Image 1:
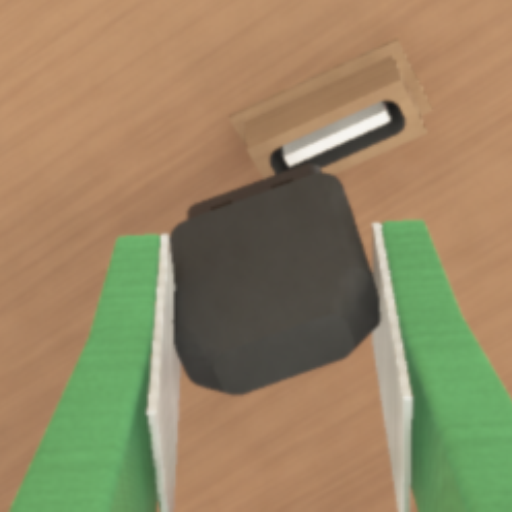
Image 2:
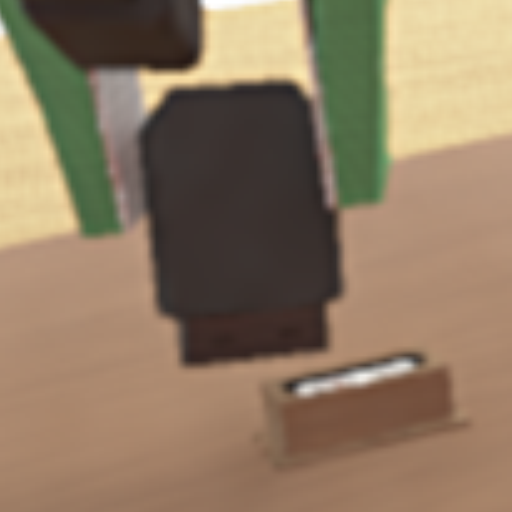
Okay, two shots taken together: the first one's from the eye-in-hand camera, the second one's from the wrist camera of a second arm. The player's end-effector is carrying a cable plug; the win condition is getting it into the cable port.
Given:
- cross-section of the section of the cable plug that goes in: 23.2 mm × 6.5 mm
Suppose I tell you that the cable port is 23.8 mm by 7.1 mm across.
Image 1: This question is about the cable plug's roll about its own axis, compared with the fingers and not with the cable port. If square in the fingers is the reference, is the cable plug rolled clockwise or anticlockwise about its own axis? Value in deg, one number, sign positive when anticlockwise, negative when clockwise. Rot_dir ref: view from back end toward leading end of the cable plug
16
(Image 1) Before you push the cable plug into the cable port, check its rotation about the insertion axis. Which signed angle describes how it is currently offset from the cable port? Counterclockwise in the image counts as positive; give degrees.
-7°
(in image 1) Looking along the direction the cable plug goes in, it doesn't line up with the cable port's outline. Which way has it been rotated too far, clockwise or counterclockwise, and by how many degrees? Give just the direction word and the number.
clockwise 7
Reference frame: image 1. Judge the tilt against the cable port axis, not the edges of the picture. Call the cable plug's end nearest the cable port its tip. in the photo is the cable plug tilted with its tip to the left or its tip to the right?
left
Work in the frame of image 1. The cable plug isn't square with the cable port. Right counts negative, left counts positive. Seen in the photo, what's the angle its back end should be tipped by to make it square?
3°
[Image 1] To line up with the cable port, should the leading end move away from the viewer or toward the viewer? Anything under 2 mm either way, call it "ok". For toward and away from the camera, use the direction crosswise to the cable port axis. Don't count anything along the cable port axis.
Toward
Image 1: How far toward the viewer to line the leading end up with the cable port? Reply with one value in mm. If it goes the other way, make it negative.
5
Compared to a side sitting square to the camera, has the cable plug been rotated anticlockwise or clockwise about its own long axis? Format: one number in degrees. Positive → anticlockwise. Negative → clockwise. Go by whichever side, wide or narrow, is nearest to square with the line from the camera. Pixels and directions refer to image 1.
10
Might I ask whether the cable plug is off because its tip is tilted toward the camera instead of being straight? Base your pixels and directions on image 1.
No
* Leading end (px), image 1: (256, 199)
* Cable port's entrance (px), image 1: (337, 141)
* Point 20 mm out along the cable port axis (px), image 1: (351, 209)
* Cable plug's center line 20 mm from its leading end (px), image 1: (268, 266)
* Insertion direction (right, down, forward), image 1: [-0.07, -0.42, 0.91]
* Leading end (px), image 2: (255, 355)
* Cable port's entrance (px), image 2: (354, 372)
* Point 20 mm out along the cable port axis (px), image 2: (339, 251)
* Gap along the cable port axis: 6 mm
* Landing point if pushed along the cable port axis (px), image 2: (261, 394)
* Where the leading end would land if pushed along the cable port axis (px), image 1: (254, 178)
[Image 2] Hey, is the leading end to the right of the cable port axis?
No
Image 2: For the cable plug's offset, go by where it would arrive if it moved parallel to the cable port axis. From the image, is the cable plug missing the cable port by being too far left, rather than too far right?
Yes
